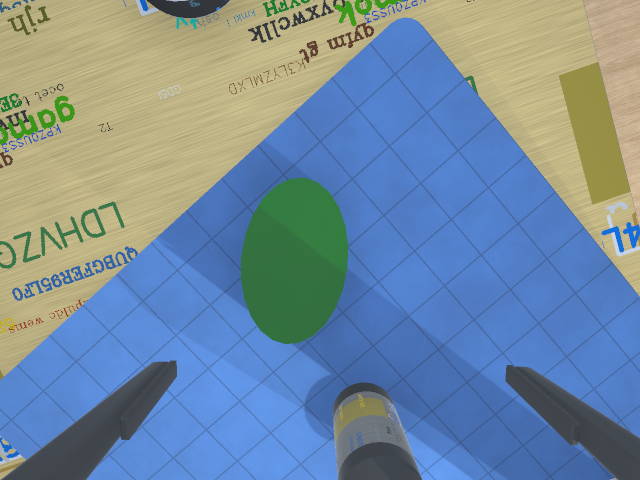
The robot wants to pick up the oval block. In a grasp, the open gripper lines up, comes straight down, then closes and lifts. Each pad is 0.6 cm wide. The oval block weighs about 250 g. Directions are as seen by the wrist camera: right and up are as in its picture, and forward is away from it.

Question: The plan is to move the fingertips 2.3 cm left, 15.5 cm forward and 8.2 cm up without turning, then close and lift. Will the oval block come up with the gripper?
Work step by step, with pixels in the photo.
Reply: Open fingertips: [223, 182] and [372, 186]
Their height above the table: 2.4 cm
Way in: clear.
The fingers overlap it by 1.9 cm from their tips.
They meet a corner or a slope.
That's too steep for friction to hold.
Answer: No.
